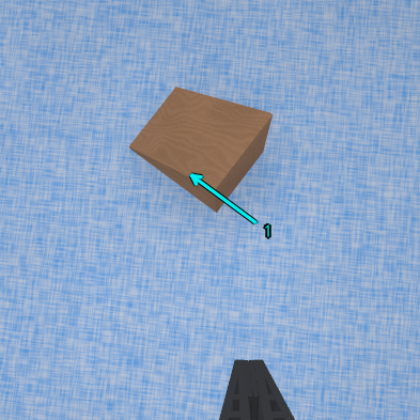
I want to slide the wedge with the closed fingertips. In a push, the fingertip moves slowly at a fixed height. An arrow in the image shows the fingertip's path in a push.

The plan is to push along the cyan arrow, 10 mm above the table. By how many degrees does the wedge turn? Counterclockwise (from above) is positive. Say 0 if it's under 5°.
-35
